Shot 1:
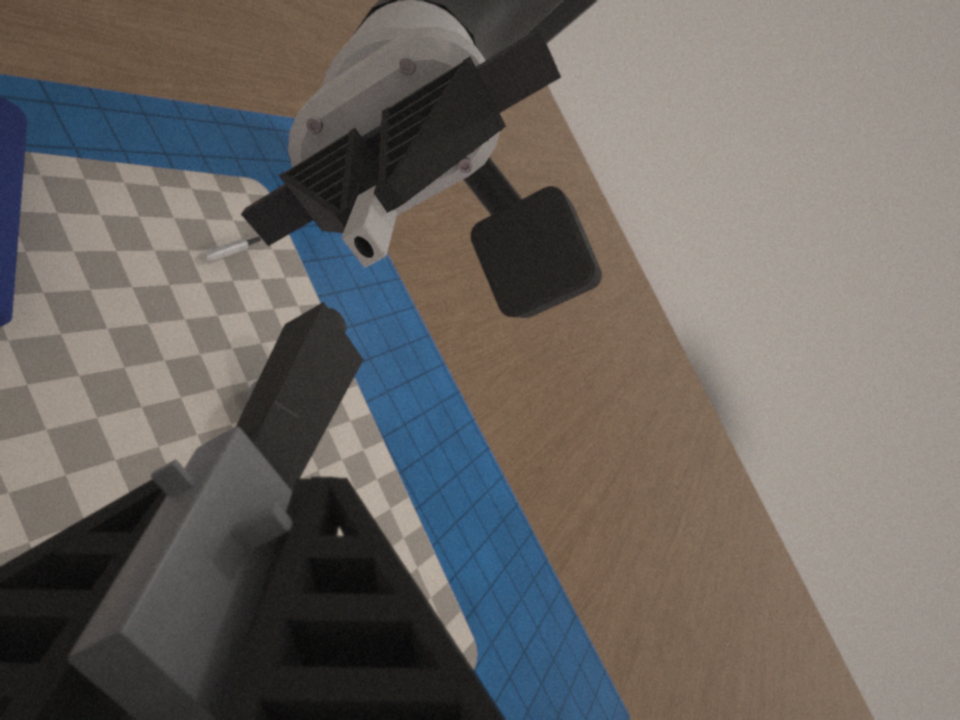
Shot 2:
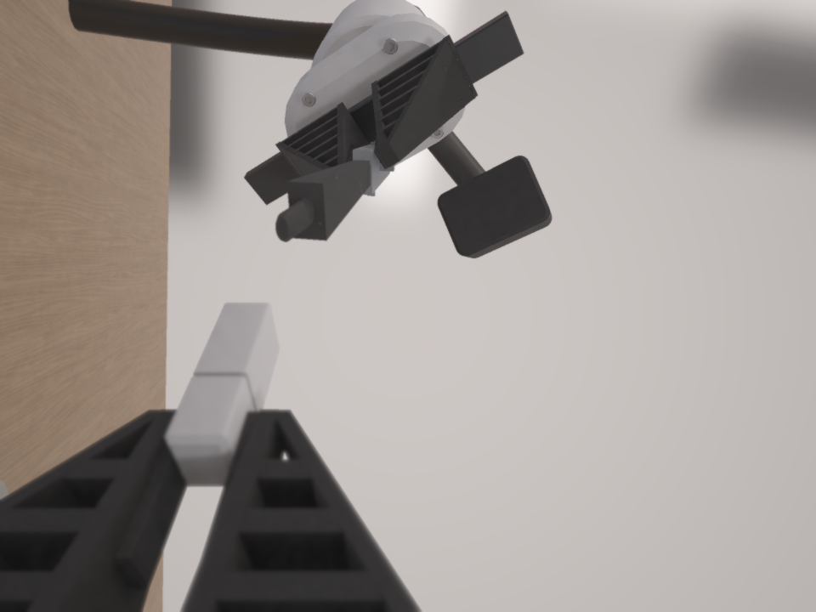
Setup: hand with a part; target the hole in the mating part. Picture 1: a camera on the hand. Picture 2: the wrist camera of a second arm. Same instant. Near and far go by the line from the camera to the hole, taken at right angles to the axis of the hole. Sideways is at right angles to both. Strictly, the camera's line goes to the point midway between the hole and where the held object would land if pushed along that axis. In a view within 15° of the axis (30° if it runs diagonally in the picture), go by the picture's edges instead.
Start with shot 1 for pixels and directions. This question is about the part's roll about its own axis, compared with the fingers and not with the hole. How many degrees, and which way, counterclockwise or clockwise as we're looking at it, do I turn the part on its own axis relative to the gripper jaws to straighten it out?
30 degrees clockwise

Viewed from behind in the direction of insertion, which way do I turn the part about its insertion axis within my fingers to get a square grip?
Clockwise

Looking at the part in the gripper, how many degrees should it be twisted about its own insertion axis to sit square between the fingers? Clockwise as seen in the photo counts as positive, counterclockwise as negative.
30°

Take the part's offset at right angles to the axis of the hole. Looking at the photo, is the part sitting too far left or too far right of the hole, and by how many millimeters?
Too far left, 0.8 mm

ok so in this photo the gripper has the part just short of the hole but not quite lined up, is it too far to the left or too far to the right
too far to the left

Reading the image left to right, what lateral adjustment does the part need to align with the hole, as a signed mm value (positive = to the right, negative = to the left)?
+0.8 mm

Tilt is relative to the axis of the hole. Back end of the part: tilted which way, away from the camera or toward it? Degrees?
Toward the camera, 17°

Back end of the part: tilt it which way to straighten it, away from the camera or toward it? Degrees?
Away from the camera, 17°

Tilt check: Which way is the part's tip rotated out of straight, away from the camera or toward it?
The tip is rotated 17° away from the camera.

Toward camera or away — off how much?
1.0 mm away from the camera.

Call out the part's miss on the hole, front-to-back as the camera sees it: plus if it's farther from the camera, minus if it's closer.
+1.0 mm

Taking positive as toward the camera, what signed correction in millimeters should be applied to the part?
+1.0 mm
